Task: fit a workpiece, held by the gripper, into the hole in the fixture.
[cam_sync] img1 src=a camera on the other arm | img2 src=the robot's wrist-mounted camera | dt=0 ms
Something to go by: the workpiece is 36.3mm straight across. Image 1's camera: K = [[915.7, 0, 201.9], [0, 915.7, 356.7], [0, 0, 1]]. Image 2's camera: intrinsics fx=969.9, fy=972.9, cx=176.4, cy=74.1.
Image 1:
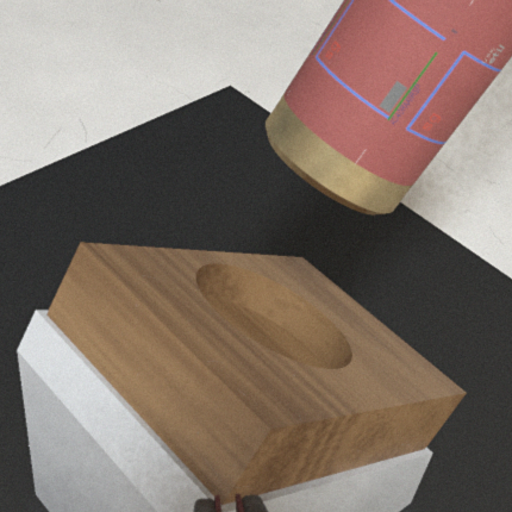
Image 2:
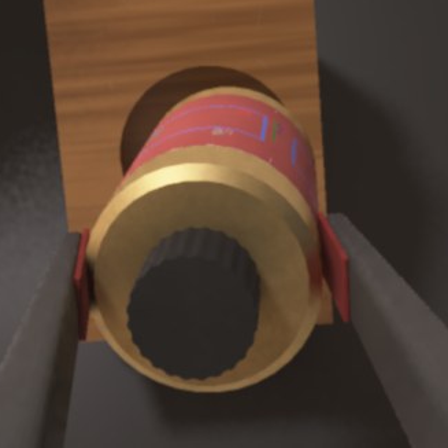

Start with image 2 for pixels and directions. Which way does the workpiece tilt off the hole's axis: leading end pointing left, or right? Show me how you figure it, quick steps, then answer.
Leading end at [230, 168]
50 mm back along its center line: [209, 249]
If it were straight, that would be at [243, 252]
The difference has a component of 33.9 px left
At about 6.1 px/mm, that's 33.9 / 6.1 = 5.6 mm
Its rear end leans asin(5.6 / 50) = 6° that way, so its leading end points right
Answer: Right
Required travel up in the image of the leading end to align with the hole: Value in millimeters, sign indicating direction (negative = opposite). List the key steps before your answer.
Leading end at [230, 168], hole at [208, 153]
Gap along the axis ≈ 38.3 mm
Pushed straight in, it lands at [224, 127]
Its miss has a component of 26.3 px up in the image
Scale that way ≈ 3.84 px/mm
Offset = 26.3 / 3.84 = 6.8 mm
Answer: -6.8
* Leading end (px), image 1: [325, 171]
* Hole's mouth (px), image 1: [275, 313]
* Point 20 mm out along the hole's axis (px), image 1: [314, 248]
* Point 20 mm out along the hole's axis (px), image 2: [210, 175]
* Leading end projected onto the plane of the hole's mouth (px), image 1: [248, 303]
